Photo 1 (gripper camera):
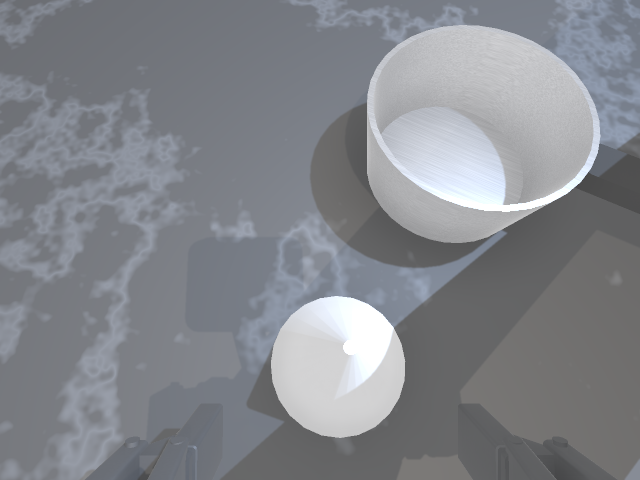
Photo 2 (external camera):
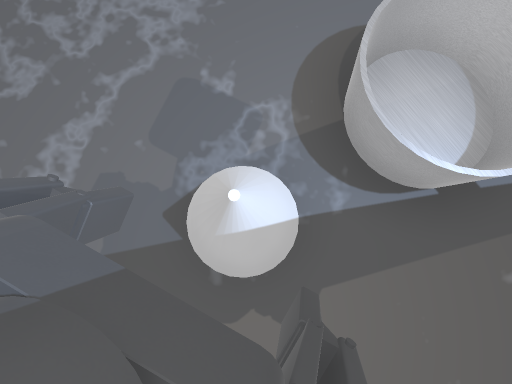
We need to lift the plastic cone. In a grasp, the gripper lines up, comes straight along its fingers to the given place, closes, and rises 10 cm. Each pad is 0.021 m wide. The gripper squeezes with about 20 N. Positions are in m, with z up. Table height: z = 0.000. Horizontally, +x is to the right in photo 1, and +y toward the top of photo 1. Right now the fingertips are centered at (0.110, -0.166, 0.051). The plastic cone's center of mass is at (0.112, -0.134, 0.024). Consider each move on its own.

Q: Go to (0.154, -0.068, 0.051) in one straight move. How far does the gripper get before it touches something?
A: About 0.100 m

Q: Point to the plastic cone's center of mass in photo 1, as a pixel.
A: (340, 359)

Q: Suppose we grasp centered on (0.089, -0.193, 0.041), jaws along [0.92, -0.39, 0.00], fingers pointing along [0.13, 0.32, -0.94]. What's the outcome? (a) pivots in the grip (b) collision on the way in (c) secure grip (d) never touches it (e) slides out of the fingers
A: d

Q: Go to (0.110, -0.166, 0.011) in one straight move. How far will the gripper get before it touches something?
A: All the way
